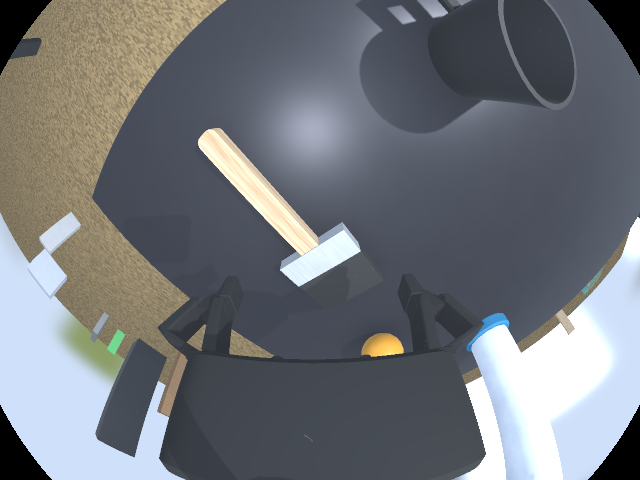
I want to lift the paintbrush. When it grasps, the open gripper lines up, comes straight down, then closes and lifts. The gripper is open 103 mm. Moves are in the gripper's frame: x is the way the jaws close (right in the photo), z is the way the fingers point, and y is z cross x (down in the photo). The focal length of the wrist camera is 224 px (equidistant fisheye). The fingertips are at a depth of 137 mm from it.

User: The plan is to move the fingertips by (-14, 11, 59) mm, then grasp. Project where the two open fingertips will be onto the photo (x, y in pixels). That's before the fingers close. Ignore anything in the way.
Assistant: (246, 248) and (362, 247)

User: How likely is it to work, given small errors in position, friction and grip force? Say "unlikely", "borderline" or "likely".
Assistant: unlikely

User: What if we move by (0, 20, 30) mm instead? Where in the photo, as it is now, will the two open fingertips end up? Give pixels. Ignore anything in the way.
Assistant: (256, 277) and (384, 276)

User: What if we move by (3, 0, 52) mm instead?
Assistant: (261, 241) and (385, 240)

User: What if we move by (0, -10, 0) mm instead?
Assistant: (237, 274) and (403, 272)
